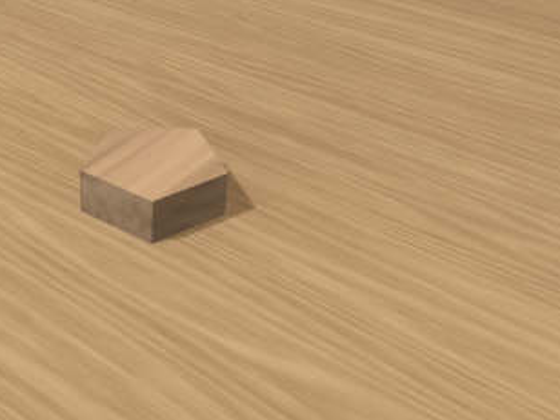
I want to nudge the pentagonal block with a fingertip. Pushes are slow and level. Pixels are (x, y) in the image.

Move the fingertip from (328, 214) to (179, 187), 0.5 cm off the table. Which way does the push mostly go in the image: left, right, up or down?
left

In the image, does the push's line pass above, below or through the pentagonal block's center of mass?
Through it

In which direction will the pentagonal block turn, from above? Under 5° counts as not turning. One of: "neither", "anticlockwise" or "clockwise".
neither
